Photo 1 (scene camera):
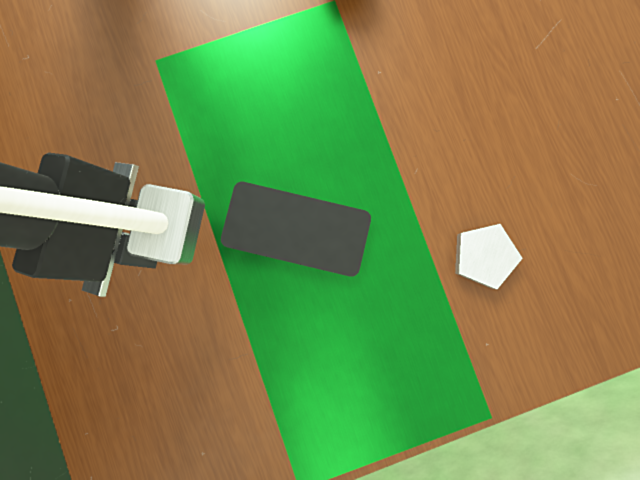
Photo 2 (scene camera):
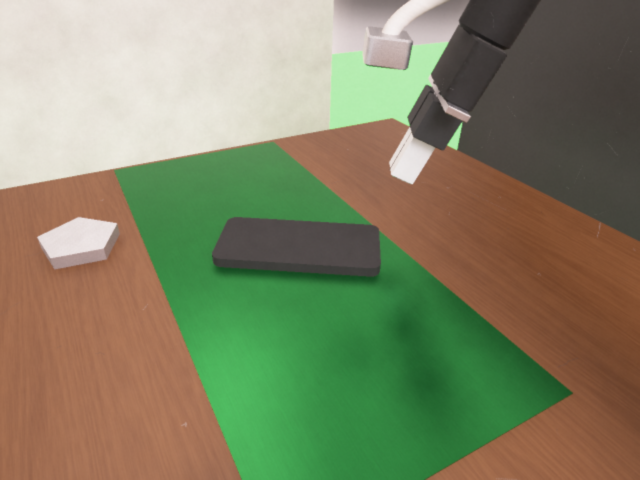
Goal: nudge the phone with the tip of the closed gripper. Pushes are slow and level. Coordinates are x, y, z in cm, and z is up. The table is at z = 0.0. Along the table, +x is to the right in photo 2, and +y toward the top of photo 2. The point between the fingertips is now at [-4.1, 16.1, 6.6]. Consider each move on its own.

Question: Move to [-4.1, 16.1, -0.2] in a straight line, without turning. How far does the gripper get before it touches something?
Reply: About 6.2 cm

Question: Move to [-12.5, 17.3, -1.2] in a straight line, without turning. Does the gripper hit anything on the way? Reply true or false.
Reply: true

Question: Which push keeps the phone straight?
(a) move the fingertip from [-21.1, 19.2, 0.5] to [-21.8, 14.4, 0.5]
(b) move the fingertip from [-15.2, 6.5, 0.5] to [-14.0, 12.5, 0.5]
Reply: (b)

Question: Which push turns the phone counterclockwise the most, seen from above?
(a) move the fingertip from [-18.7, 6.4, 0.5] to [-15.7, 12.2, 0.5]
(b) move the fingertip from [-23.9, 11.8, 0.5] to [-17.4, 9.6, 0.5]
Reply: (b)

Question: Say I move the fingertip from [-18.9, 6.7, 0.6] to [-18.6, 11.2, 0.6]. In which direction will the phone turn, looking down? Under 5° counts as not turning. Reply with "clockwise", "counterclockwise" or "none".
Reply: clockwise

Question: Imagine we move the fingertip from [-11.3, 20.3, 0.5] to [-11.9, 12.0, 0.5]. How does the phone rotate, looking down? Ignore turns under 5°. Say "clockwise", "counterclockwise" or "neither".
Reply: clockwise

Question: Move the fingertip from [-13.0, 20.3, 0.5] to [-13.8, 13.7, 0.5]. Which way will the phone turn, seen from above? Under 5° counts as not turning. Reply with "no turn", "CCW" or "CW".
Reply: no turn
